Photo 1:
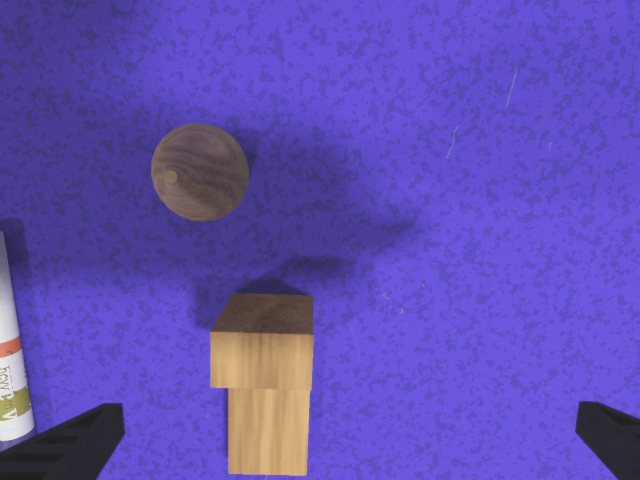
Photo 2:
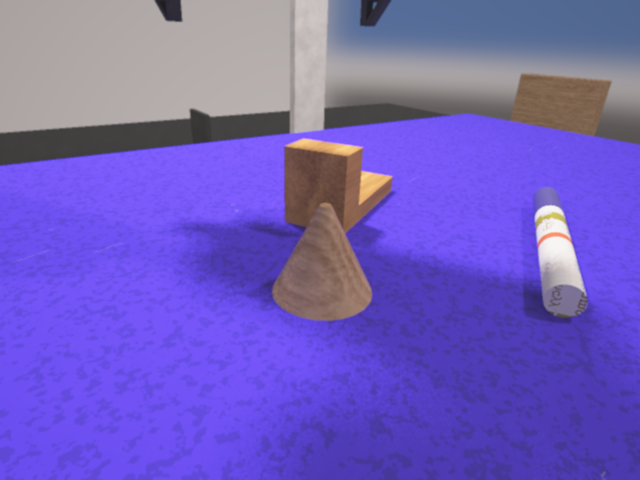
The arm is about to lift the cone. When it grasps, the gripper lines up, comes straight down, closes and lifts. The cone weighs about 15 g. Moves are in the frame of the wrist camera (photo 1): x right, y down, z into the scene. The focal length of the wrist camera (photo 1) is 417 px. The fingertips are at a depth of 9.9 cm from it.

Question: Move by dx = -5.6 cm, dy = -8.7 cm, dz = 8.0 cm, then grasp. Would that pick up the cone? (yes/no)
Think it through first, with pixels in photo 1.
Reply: Open fingertips: (81, 134) and (333, 137)
Their height above the table: 1.3 cm
Way in: clear.
The fingers overlap it by 0.9 cm from their tips.
They only catch its edge, so the first finger pushes it aside.
Answer: no

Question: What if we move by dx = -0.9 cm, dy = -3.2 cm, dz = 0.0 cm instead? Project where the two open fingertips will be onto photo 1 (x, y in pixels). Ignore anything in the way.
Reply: (85, 282) and (539, 283)

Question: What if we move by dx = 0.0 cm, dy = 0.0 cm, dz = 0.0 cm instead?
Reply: (123, 418) and (576, 416)

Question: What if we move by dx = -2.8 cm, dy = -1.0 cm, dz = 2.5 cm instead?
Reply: (68, 347) and (431, 347)
